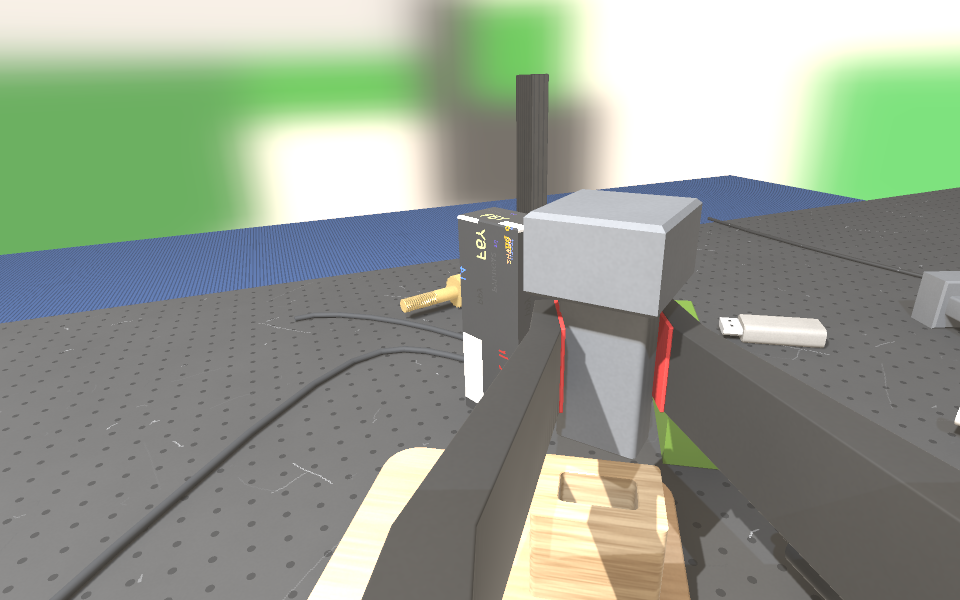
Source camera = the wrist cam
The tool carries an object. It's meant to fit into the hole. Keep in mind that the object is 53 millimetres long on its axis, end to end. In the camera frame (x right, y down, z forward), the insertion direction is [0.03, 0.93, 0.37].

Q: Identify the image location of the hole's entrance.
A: (597, 489)
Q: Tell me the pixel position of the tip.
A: (601, 436)
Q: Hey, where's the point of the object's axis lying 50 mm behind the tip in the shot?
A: (615, 218)
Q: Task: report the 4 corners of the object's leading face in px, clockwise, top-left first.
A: (574, 415), (645, 437), (632, 460), (558, 435)
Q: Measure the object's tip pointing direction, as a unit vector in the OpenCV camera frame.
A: [0.03, 0.93, 0.37]
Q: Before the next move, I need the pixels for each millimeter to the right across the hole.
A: 4.1
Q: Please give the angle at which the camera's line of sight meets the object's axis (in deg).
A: 55°
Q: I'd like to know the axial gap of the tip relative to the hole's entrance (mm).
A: 20.9 mm
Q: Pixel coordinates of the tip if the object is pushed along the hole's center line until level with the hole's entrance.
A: (596, 509)
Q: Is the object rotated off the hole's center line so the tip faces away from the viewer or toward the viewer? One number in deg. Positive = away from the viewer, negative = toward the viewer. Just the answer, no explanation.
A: 0
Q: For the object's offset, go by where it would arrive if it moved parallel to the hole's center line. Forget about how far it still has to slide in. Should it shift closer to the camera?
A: No
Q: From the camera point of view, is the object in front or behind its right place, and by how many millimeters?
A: In front, 7.2 mm
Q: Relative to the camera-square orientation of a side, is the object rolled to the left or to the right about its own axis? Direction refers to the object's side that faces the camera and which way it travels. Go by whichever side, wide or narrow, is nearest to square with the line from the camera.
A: left
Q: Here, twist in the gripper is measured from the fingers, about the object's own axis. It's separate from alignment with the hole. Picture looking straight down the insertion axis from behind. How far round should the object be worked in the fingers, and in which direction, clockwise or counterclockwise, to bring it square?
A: 31° counterclockwise
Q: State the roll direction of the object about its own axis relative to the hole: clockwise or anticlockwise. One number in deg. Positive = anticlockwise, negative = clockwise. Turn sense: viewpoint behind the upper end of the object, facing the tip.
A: -21
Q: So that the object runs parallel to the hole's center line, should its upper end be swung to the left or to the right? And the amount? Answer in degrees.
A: 0°
